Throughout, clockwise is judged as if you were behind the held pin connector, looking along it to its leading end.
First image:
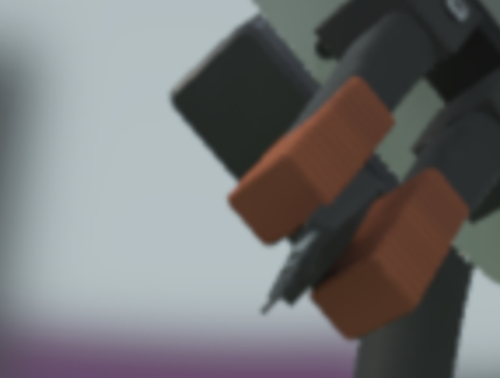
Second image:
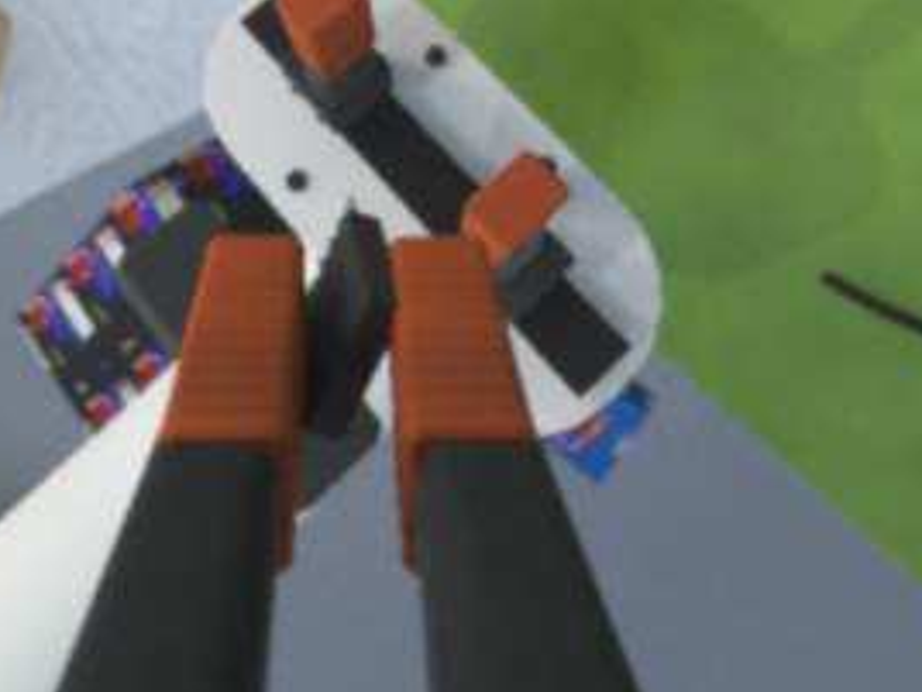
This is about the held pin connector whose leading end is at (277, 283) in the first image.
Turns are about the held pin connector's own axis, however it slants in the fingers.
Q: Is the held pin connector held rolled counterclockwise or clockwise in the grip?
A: Clockwise
